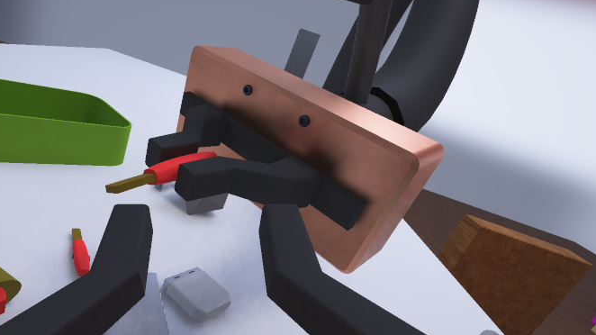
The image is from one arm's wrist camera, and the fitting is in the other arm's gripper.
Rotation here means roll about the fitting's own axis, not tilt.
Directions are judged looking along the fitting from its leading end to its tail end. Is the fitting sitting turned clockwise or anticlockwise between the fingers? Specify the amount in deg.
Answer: anticlockwise, 28.6°
